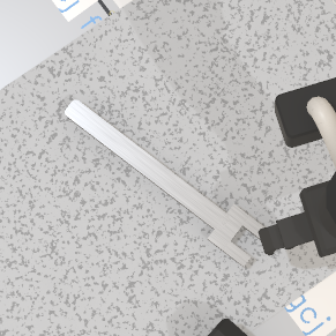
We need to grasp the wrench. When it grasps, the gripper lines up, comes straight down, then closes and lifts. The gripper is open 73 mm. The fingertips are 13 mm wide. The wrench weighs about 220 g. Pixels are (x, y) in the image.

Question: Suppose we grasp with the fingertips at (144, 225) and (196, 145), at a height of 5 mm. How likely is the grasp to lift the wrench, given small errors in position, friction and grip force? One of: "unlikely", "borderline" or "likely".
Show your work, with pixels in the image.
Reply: Way in: clear.
The fingers overlap it by 4 mm from their tips.
Width at the pads: 15 mm
Once gripped, the pads press on it head-on.
Weight: about 220 g
Center of mass: (171, 184), 1 mm horizontally from the middle of where it's gripped
The pads can hold that.
Answer: likely
